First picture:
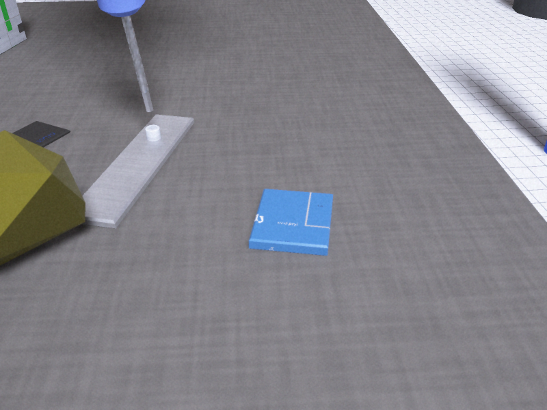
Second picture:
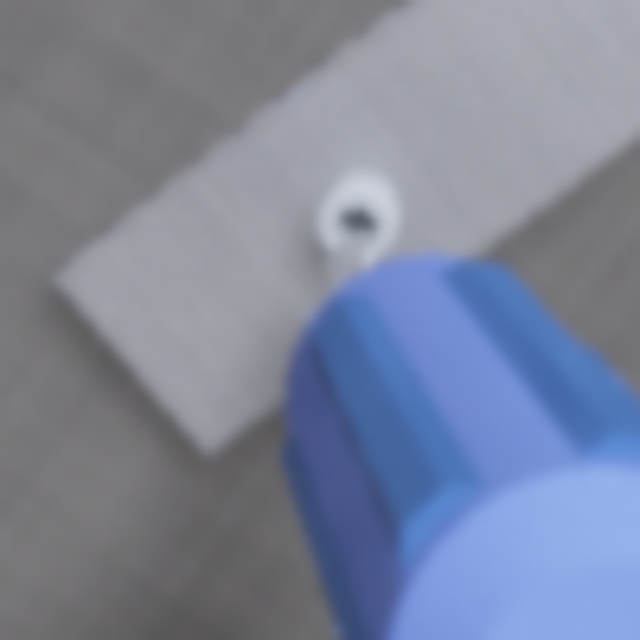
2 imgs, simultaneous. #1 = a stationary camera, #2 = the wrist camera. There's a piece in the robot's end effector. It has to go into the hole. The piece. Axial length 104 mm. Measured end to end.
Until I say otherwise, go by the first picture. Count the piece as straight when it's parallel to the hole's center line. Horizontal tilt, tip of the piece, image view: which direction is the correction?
Left

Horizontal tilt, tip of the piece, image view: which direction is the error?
Right

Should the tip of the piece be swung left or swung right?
It should be swung left.

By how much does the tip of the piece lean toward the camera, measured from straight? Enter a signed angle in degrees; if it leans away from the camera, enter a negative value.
-11°

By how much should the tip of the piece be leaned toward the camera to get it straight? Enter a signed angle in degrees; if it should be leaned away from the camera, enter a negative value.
11°

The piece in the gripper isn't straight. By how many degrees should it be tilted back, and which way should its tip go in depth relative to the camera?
11°, tip toward the camera
